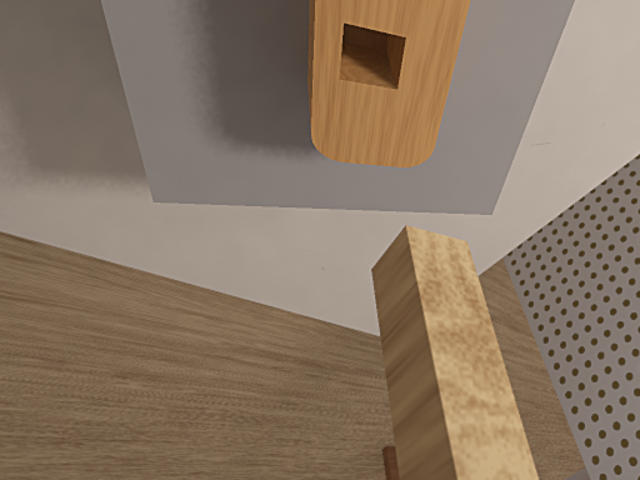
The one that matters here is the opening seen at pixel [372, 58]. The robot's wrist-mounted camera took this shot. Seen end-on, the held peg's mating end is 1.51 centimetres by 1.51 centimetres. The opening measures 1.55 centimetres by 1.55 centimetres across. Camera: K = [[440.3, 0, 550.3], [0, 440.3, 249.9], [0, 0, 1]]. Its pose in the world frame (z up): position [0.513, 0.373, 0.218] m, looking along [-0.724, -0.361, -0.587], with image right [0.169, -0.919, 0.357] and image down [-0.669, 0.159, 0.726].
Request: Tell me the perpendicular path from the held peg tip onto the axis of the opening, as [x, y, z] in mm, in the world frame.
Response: [15.1, 1.3, 0.0]
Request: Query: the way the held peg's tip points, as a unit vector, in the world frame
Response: [0.06, -0.02, -1.00]
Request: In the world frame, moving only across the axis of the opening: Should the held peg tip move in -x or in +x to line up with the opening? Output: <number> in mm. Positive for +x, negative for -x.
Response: 15.1
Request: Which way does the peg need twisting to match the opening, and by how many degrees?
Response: Counterclockwise, 19°
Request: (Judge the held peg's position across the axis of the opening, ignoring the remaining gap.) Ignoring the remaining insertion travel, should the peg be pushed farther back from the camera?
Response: No.
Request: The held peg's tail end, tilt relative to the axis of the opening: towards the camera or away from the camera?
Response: Away
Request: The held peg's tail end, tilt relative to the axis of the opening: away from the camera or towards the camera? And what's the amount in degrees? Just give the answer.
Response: Away, 3°
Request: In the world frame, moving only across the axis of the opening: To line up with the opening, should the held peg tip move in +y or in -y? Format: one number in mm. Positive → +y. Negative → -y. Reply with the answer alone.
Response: 1.3
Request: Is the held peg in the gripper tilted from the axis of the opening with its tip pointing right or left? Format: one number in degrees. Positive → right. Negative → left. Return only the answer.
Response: 1
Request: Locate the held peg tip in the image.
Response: (419,253)
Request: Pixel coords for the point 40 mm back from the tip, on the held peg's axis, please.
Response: (459,434)
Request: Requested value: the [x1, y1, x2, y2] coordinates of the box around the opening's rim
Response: [339, 22, 406, 89]
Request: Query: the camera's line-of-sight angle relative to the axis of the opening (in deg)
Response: 26°
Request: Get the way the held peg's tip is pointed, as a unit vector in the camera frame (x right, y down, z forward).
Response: [-0.33, -0.77, 0.55]
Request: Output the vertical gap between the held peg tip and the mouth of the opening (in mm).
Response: 60.0 mm
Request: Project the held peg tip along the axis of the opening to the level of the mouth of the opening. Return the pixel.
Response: (383,107)
